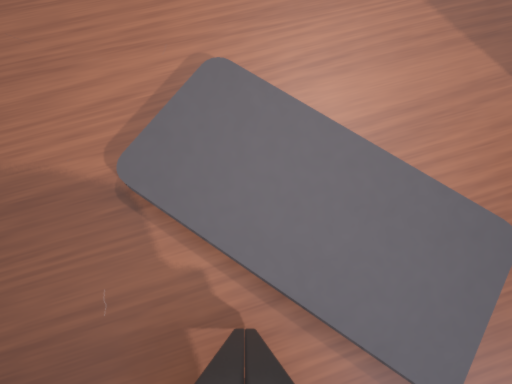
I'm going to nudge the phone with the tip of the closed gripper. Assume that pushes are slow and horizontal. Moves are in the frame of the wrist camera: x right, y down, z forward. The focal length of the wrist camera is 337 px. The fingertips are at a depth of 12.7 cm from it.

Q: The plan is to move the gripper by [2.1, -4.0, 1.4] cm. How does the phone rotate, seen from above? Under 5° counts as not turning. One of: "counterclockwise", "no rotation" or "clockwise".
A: no rotation

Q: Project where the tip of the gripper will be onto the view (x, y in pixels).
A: [297, 222]

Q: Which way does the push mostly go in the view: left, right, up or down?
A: up

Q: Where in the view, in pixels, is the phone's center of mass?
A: [311, 204]

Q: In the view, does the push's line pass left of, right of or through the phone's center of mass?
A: Through it
